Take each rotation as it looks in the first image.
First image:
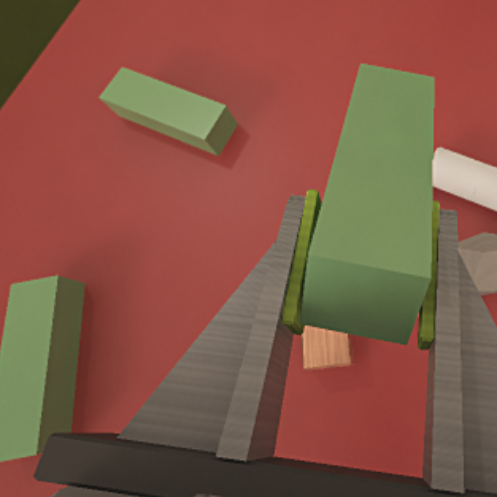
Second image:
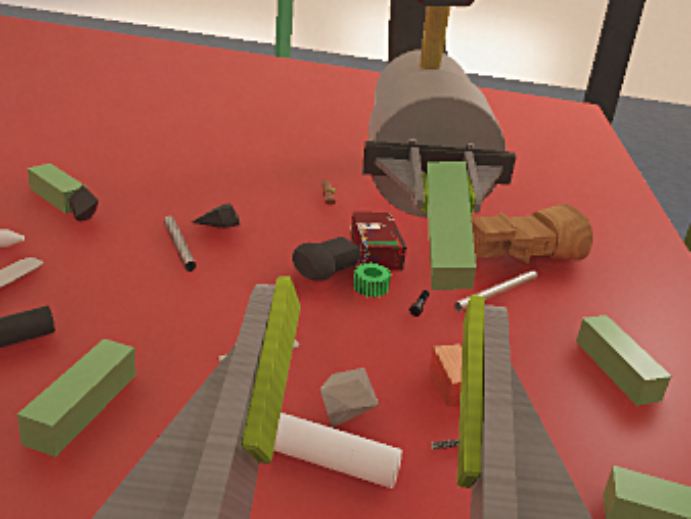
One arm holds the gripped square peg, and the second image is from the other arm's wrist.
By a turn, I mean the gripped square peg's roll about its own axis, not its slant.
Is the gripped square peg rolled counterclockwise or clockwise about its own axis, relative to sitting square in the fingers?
Clockwise

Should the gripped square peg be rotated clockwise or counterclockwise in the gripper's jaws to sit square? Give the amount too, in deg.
Counterclockwise, 8°

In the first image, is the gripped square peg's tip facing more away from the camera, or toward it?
Away
